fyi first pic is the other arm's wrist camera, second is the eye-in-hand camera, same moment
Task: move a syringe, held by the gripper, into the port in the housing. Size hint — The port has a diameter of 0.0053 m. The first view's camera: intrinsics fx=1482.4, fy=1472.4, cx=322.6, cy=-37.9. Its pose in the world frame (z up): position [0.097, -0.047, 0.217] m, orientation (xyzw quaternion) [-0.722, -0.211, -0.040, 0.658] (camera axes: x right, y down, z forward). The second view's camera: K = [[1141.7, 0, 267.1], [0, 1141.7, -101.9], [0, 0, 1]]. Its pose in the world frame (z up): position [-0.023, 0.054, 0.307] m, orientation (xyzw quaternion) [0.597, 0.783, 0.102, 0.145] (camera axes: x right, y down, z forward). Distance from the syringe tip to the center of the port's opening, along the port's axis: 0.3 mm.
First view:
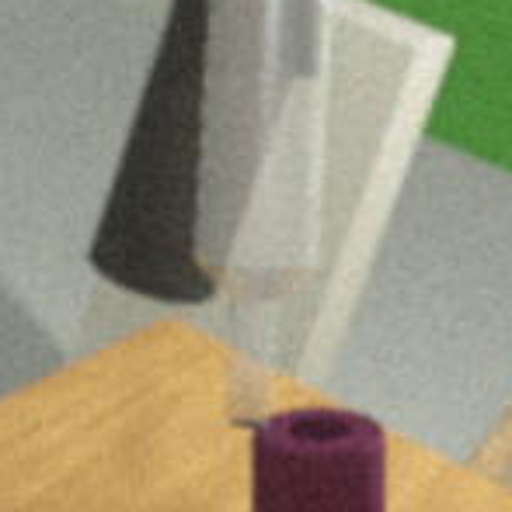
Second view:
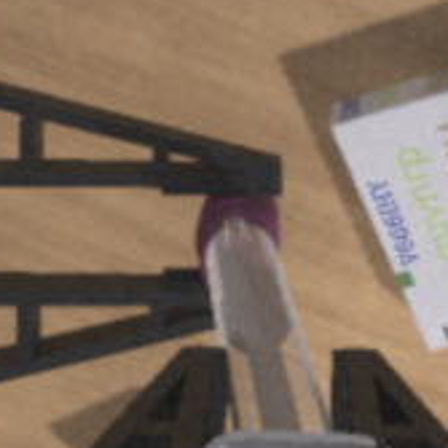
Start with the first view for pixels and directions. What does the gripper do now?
Swing the syringe's back end 3° to the left and 7° nearer to the camera, pivoting on its tip. Shift the syringe 5.5 mm to the right. Then slide it straight in.
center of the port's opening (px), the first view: [319, 428]
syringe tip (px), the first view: [247, 424]
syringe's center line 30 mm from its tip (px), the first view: [268, 35]
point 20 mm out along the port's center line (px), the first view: [320, 171]
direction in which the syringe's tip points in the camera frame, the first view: [-0.05, 1.00, -0.08]
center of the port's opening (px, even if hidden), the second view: [233, 263]
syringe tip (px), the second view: [233, 226]
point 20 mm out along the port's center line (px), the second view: [227, 313]
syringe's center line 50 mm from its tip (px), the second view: [273, 391]
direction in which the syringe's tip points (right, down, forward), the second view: [-0.11, -0.05, 0.99]
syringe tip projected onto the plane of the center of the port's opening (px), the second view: [234, 225]
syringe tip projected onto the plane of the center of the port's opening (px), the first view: [246, 428]
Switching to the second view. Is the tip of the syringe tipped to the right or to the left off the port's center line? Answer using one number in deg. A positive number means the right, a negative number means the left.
-7
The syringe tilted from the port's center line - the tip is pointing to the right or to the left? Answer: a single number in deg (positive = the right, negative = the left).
-7
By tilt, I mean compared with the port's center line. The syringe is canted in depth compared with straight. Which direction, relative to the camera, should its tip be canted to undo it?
Away from the camera
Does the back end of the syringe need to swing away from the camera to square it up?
No
